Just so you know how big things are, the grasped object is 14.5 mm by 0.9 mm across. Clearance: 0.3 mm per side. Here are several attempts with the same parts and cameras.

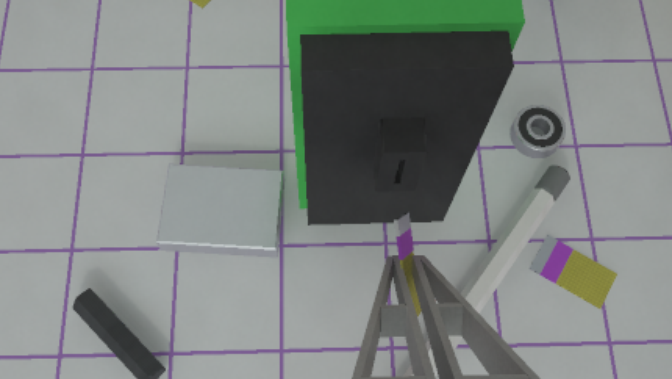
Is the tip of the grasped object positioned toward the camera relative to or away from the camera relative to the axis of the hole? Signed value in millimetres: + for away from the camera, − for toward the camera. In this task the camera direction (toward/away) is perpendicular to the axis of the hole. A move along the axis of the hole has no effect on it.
+3

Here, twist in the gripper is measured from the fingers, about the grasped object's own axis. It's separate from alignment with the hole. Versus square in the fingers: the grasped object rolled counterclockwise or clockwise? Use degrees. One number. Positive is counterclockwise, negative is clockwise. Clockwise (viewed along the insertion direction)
+19
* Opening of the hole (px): (399, 173)
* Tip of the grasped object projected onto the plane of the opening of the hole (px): (398, 177)
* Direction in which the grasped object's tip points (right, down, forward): [-0.14, -0.99, -0.07]

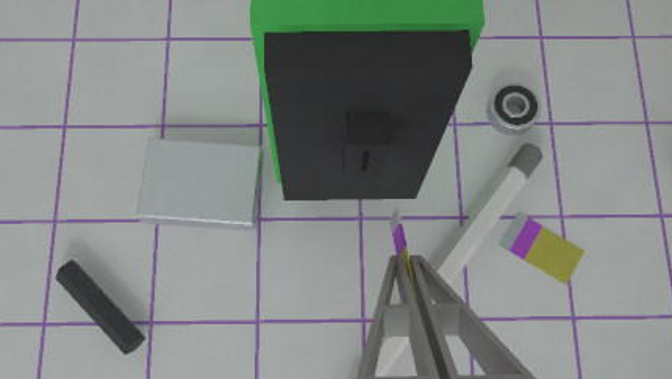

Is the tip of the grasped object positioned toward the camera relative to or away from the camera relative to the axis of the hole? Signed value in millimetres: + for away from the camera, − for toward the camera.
+2

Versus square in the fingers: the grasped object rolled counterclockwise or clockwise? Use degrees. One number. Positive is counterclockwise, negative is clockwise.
0
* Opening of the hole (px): (365, 162)
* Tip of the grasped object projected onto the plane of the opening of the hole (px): (391, 163)
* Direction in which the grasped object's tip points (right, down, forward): [-0.18, -0.95, 0.24]

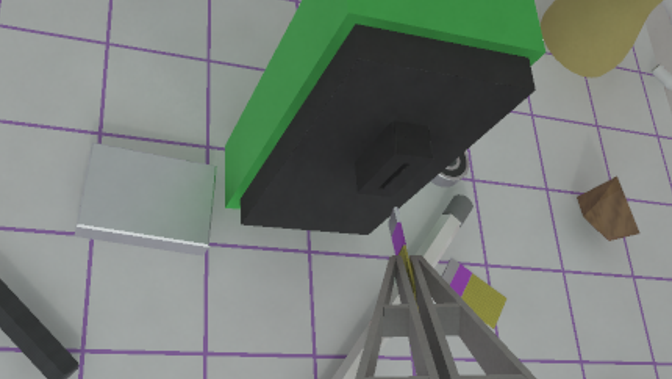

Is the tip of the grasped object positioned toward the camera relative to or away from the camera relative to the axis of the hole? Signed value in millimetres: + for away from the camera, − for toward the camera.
+3

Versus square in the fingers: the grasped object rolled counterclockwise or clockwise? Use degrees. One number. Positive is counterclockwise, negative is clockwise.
-1
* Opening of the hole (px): (393, 176)
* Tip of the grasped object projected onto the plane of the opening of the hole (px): (388, 181)
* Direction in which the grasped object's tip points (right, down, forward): [-0.20, -0.93, 0.30]

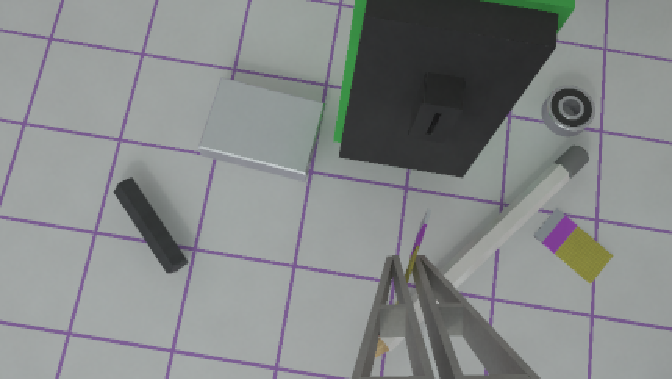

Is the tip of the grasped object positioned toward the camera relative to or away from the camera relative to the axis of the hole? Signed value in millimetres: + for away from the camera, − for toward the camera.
-6

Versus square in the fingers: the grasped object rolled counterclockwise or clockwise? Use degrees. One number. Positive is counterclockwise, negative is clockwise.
0
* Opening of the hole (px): (433, 124)
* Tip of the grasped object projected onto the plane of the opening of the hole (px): (437, 116)
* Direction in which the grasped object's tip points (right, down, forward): [0.33, -0.90, 0.28]

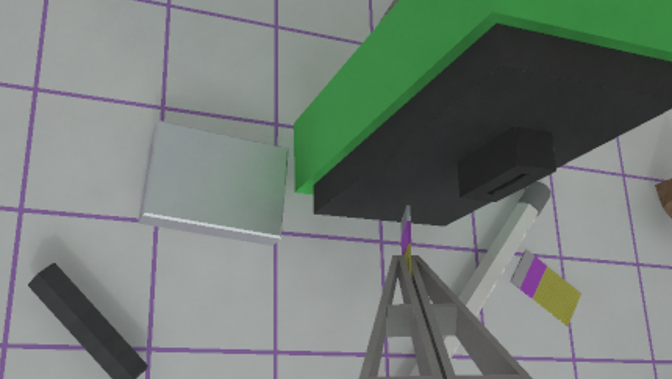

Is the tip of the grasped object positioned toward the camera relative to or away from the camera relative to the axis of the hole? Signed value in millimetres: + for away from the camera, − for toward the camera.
+15

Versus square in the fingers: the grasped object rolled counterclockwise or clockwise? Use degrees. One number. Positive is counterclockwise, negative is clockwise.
0
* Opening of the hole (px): (505, 185)
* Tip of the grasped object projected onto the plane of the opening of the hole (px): (405, 211)
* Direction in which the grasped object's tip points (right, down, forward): [0.01, -0.94, 0.35]

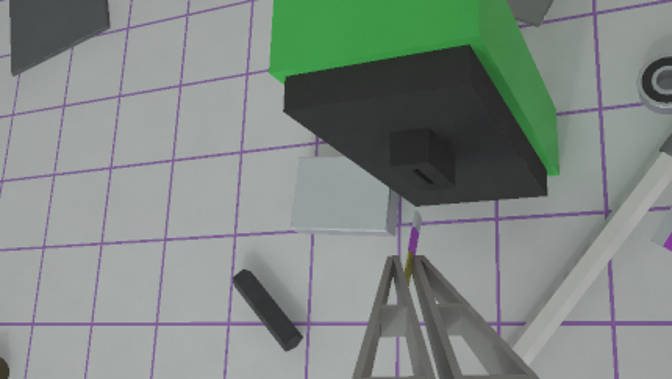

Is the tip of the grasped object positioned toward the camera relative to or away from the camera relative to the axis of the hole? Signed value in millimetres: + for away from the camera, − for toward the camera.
-4

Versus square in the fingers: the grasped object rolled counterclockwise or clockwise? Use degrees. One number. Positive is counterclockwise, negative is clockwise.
+12
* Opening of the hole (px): (423, 177)
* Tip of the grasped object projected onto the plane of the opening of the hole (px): (418, 173)
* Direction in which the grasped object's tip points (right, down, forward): [0.19, -0.97, 0.13]

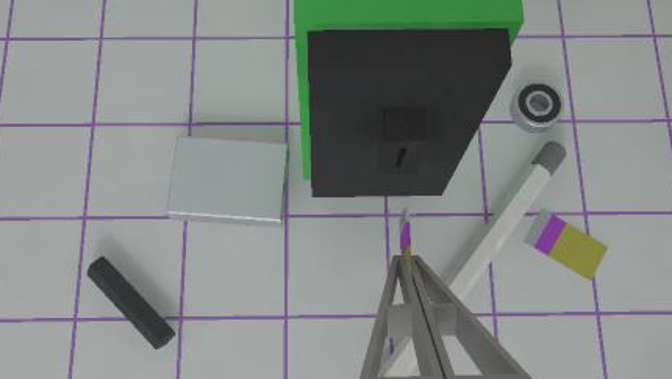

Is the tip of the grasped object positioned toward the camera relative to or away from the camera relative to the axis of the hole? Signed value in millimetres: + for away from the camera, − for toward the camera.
0

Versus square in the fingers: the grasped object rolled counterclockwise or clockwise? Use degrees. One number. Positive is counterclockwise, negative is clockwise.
0
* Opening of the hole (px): (400, 158)
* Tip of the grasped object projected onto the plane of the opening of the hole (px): (400, 158)
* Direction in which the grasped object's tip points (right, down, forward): [-0.02, -0.95, 0.30]

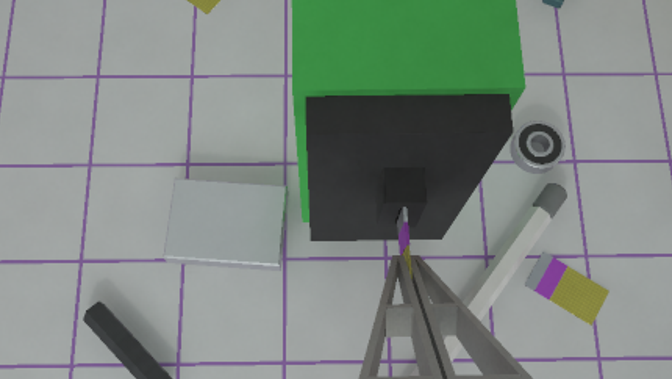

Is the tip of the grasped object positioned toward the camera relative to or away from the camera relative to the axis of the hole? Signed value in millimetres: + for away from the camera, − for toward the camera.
-2

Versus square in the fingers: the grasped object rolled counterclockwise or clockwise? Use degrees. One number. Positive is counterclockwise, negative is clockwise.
0
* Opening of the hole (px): (400, 216)
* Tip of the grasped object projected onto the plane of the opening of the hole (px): (401, 213)
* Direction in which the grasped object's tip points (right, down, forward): [-0.06, -0.95, 0.30]
